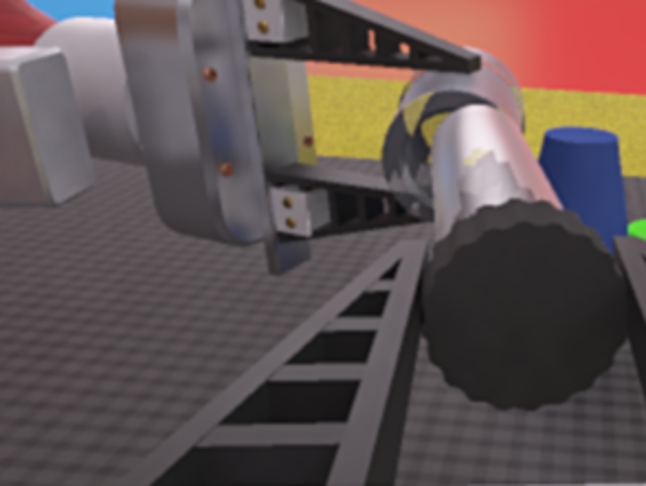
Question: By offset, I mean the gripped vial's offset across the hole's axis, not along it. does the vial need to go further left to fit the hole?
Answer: yes

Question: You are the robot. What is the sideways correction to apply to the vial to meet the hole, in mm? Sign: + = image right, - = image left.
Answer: -6.6 mm

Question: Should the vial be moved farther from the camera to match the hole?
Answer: Yes

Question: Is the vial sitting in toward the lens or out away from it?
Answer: in

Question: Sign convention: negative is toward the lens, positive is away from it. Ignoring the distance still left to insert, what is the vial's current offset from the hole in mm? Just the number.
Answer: -7.7

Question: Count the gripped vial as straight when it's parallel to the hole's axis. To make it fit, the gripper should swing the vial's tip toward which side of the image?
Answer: Right

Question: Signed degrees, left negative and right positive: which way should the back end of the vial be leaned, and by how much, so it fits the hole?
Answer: -5°

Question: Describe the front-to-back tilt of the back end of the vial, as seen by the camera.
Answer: Leaning toward the camera
